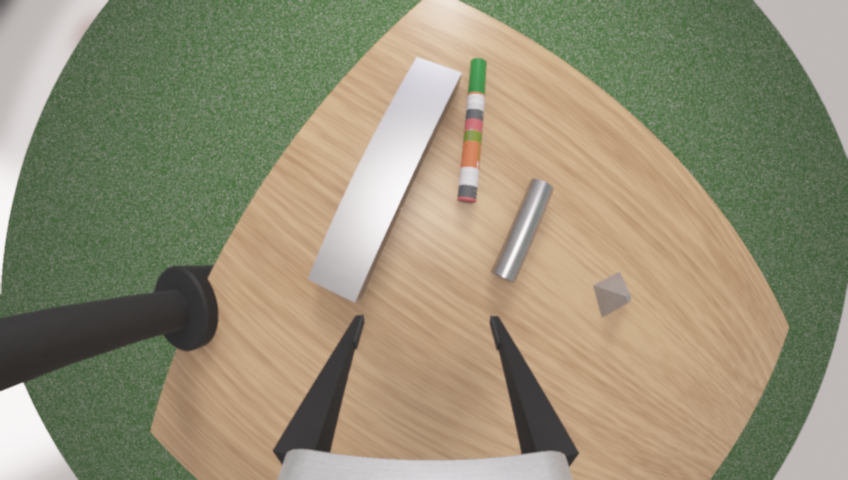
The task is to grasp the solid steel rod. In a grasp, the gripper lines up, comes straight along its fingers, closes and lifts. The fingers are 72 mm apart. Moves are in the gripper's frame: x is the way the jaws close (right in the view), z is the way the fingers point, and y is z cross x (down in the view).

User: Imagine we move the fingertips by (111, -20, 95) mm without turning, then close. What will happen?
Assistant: A finger hits the solid steel rod on the way in.
